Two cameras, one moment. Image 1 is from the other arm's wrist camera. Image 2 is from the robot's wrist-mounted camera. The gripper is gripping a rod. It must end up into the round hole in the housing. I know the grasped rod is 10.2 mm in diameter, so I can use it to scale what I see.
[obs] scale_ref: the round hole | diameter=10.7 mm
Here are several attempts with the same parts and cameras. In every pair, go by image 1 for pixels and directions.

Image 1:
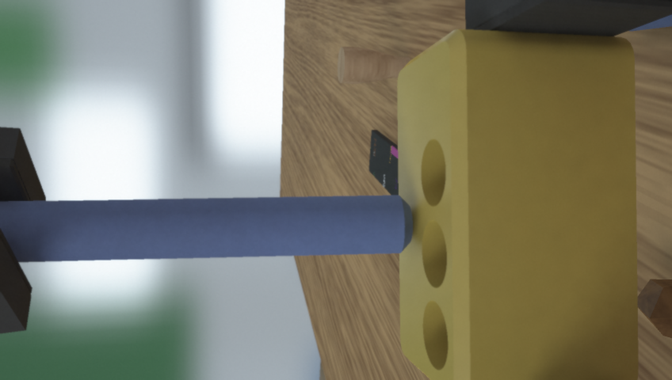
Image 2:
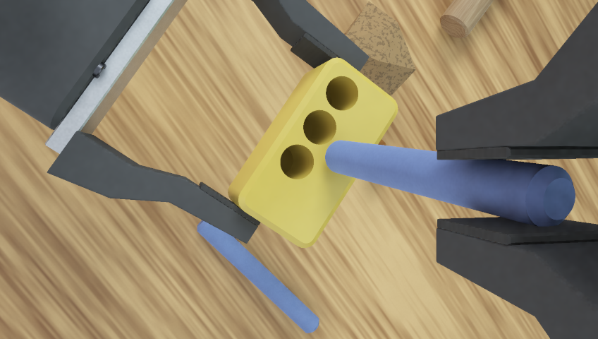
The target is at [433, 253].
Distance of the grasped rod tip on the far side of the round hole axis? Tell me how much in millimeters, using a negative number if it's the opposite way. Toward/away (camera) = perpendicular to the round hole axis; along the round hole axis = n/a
9
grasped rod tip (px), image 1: [408, 223]

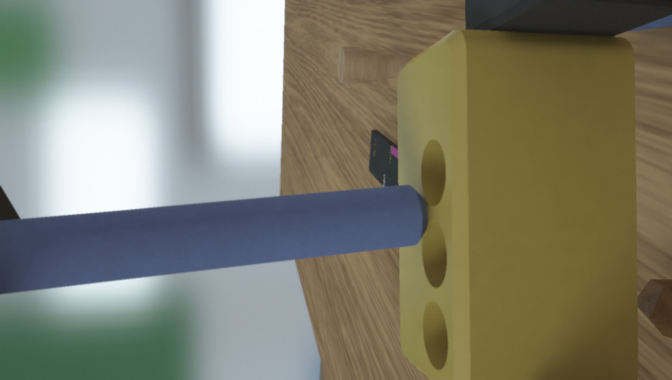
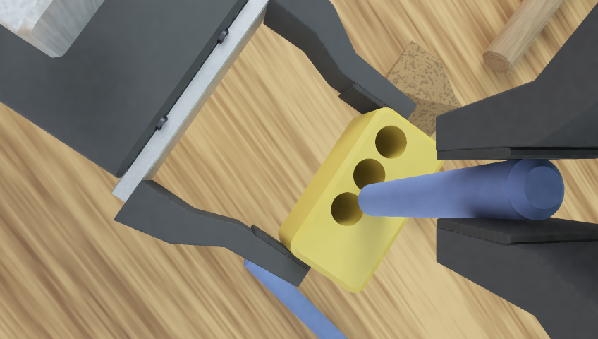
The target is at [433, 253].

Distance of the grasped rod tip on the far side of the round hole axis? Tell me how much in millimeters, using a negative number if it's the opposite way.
4
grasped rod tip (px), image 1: [419, 214]
